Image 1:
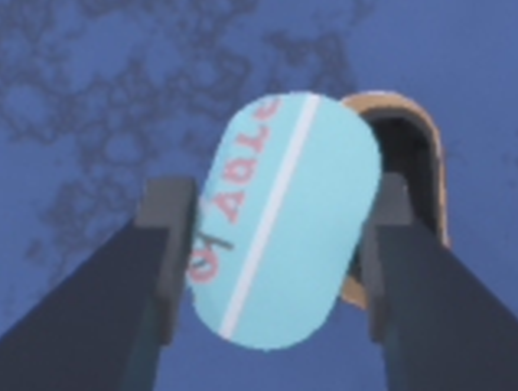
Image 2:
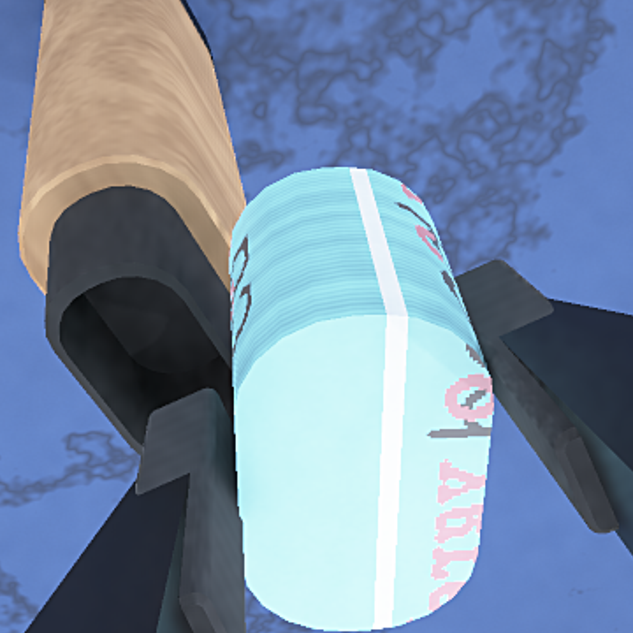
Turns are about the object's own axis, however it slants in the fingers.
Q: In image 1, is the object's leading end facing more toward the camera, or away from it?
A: away
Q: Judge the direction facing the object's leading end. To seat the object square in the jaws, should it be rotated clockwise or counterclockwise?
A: clockwise
